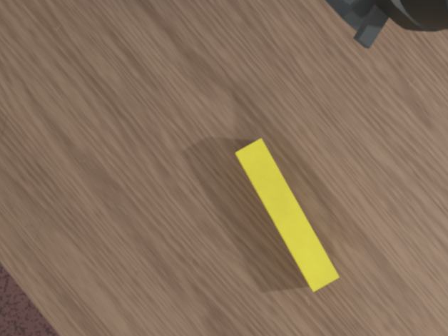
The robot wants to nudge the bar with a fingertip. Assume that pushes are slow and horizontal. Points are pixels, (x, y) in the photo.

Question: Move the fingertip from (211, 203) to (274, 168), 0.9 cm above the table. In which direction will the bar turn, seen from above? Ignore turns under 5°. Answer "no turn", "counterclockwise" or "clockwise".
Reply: clockwise
